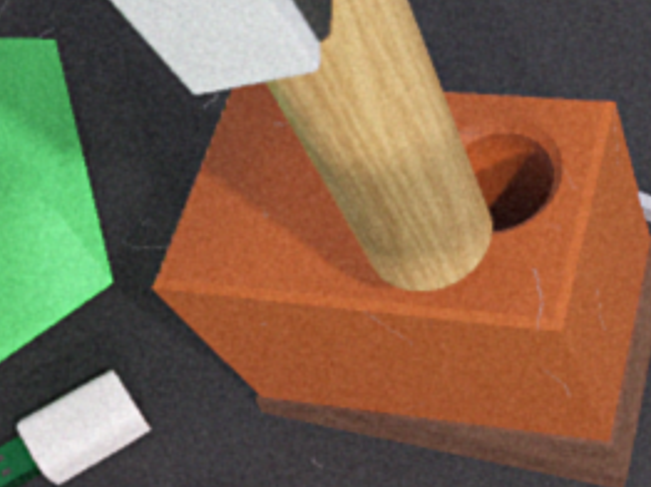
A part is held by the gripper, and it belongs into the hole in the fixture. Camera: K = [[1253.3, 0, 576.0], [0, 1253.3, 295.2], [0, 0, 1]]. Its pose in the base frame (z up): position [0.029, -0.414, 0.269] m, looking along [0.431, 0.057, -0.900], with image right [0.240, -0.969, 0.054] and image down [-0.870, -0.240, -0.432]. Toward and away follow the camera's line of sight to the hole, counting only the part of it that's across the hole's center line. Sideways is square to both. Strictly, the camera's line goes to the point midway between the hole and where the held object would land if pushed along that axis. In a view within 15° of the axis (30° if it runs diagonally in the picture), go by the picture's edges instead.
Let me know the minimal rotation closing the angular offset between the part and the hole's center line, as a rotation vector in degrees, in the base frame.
[-2, -1, 0]
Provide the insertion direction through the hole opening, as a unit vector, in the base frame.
[0.01, -0.24, -0.97]
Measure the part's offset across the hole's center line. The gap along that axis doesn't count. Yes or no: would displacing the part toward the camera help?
No
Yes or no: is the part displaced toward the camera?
Yes
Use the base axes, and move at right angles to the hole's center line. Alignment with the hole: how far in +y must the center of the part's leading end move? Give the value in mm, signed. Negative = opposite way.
-2
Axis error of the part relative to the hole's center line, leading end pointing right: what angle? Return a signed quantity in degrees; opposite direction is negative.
-2
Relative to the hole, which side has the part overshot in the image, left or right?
Left
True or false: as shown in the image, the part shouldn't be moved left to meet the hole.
True
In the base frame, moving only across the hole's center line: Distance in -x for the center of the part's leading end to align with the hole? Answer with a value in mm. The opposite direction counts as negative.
-21
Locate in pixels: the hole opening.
[493, 175]
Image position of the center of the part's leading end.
[428, 234]
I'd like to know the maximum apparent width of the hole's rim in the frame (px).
118 px
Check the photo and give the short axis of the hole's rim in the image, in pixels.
95 px
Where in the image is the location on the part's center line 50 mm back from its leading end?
[333, 36]
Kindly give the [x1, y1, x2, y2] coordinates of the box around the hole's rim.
[437, 126, 551, 226]
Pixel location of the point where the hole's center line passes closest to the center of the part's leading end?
[474, 130]
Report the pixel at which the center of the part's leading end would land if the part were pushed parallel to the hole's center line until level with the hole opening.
[451, 275]
